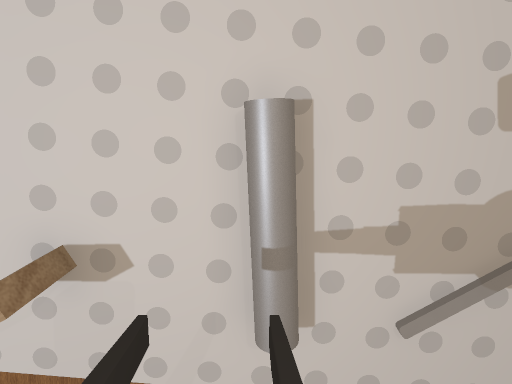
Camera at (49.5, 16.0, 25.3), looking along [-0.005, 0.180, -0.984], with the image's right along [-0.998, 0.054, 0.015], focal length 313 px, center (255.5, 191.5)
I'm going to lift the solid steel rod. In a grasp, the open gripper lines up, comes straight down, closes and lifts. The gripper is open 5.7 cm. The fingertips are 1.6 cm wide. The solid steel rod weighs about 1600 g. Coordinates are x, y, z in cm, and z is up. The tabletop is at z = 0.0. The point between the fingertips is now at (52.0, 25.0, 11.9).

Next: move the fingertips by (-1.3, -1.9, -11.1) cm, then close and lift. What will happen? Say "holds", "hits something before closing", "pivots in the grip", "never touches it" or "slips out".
hits something before closing

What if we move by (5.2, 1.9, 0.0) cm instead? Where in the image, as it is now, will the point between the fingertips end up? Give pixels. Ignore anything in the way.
(105, 371)

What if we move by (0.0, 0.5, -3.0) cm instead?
(216, 306)

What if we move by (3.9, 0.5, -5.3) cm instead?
(160, 290)

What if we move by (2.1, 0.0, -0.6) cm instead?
(166, 326)

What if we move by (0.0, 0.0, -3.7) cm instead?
(217, 292)

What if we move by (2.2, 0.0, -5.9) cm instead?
(187, 277)

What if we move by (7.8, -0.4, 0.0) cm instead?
(43, 331)

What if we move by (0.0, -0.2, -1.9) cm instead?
(213, 304)
